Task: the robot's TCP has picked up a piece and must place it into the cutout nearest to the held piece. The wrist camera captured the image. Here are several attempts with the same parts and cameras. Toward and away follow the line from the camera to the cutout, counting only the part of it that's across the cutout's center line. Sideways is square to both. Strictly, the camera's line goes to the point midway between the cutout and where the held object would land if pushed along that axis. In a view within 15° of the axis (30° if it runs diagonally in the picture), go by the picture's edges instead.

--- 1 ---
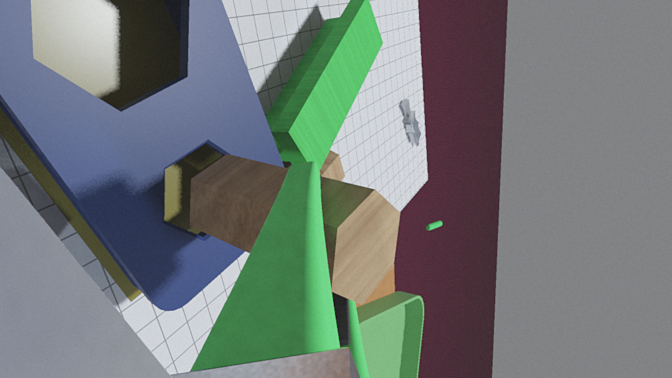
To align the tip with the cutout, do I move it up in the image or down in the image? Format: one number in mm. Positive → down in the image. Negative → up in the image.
0
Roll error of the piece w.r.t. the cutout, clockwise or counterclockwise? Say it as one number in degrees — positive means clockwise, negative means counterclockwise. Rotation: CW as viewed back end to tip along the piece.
0
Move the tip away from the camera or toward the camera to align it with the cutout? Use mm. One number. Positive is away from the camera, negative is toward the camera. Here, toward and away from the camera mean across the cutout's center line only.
0
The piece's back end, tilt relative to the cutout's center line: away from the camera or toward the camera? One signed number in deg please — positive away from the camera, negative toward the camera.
0
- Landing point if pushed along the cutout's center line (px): (206, 191)

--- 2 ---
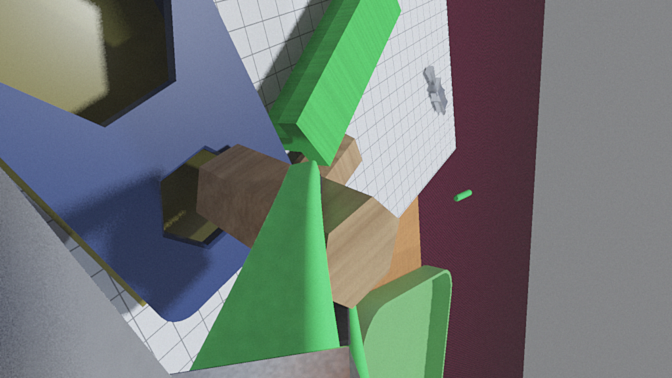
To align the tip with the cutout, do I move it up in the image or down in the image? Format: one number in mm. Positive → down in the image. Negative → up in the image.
+7
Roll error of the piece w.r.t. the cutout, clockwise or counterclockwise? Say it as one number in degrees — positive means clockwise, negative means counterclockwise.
+6
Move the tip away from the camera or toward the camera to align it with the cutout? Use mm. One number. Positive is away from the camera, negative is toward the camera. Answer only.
-5
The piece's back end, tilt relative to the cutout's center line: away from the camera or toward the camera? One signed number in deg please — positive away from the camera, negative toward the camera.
0
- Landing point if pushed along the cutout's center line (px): (228, 184)

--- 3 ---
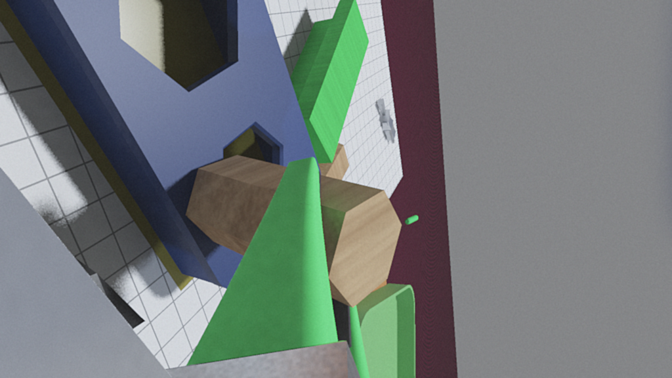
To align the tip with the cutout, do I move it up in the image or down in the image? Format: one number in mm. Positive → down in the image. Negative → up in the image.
-10
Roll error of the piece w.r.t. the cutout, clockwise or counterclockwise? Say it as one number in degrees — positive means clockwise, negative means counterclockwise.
+15
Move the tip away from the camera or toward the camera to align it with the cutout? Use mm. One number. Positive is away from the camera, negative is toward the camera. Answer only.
+15
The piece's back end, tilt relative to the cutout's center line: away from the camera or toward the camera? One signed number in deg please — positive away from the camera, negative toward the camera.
-7
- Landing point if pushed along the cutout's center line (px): (220, 197)

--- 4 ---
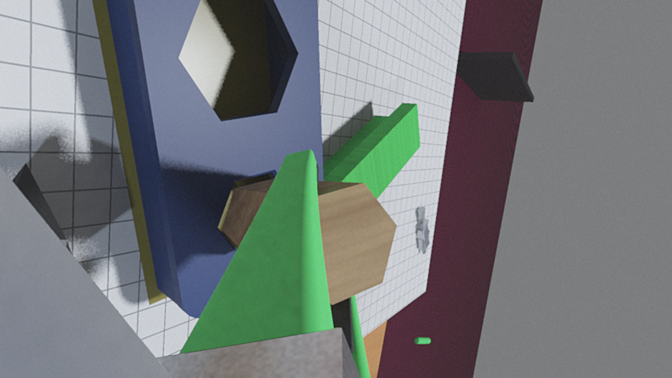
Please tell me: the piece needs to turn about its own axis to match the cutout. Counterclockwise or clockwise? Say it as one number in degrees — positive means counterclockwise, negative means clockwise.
-1
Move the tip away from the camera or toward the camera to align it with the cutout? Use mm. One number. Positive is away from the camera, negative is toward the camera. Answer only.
+4
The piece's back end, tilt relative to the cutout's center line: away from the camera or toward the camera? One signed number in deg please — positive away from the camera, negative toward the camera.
-20
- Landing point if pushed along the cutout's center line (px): (249, 213)

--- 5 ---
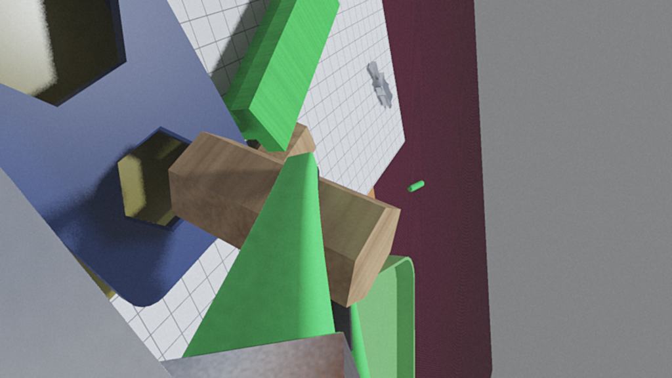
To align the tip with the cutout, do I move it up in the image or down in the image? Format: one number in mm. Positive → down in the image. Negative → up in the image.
+4
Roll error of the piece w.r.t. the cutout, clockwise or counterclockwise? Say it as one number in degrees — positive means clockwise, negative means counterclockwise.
-10
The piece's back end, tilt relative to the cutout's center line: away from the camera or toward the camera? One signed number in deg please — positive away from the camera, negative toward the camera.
+14
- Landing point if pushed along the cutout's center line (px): (168, 167)

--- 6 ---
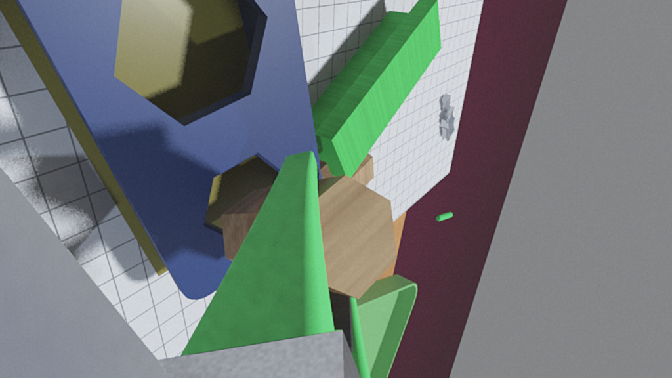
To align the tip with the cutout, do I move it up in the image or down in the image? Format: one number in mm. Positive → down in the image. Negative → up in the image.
-6
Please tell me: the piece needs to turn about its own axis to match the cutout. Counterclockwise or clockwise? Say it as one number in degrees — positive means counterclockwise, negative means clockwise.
-4
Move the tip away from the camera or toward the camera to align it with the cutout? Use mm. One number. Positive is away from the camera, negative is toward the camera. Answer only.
-5
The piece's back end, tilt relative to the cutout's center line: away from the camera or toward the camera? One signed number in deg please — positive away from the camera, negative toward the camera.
-30
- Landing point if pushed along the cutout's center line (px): (243, 218)

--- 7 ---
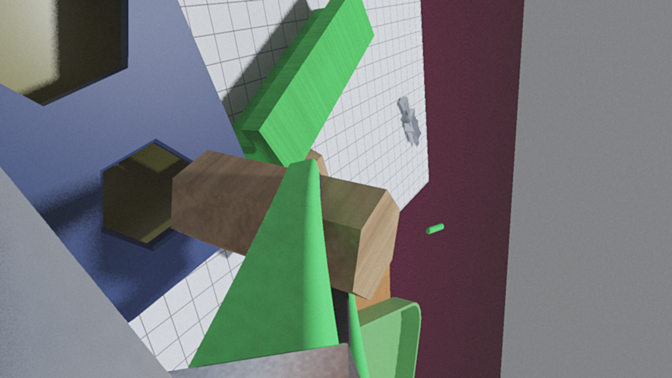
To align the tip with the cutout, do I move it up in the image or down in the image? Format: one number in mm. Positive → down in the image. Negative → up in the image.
+6
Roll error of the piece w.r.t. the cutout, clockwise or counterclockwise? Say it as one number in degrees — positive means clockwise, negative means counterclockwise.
0
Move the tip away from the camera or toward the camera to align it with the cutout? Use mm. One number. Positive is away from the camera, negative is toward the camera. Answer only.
-8
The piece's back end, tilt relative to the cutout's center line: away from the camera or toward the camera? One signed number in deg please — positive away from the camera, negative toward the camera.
+13
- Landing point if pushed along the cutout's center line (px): (185, 188)

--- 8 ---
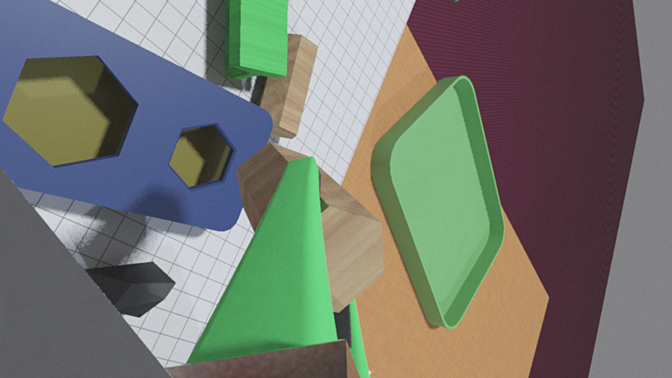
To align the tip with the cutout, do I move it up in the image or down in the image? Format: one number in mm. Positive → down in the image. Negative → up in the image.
+2
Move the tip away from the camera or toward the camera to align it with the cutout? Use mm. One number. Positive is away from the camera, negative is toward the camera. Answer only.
+7
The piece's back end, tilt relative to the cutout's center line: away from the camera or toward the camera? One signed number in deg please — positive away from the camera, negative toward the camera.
-17
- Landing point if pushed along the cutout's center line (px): (191, 148)
